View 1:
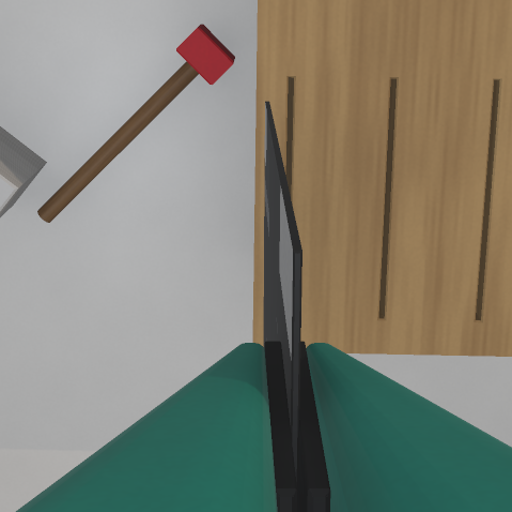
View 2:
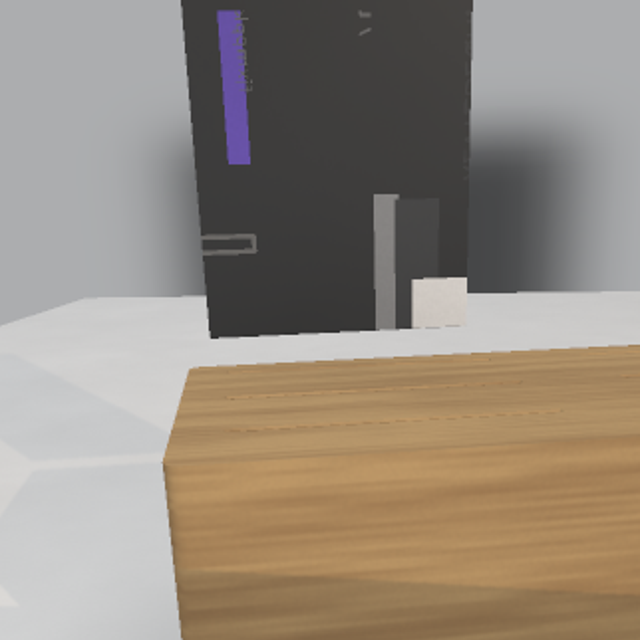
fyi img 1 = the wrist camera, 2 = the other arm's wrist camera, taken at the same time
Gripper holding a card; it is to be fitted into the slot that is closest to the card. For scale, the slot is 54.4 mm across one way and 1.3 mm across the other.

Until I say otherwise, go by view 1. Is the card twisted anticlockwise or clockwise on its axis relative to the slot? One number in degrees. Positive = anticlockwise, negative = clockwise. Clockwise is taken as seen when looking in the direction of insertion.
1
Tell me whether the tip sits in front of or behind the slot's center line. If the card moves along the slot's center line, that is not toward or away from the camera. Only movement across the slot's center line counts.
behind
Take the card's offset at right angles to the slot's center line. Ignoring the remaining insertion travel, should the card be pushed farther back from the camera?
No.
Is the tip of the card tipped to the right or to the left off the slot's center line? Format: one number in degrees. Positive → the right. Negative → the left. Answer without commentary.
-1
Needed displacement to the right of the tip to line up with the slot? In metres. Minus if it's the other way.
0.005
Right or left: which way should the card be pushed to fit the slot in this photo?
It should be pushed to the right.
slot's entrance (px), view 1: [288, 201]
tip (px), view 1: [266, 227]
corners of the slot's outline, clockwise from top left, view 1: [288, 82], [294, 82], [288, 313], [282, 313]
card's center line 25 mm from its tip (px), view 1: [270, 272]
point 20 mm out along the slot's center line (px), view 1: [292, 231]
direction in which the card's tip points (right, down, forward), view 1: [0.00, -0.21, 0.98]
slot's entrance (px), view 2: [361, 365]
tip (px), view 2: [340, 332]
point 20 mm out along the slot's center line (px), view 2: [359, 267]
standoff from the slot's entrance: 0.006 m
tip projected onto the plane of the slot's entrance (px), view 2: [341, 362]
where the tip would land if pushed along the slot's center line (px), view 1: [266, 217]
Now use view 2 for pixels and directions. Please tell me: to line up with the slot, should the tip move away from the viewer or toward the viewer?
toward
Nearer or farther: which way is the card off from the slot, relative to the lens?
Farther
